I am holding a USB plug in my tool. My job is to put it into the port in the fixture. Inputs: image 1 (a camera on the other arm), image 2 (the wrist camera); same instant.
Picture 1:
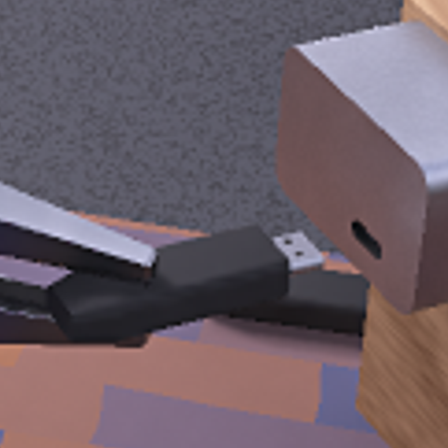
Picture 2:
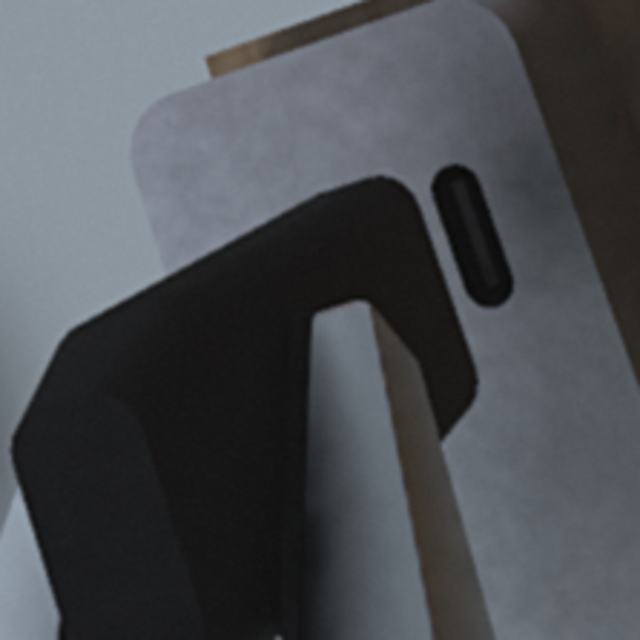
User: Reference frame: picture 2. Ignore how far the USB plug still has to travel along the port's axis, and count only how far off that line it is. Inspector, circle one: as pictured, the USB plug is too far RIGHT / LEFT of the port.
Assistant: Left
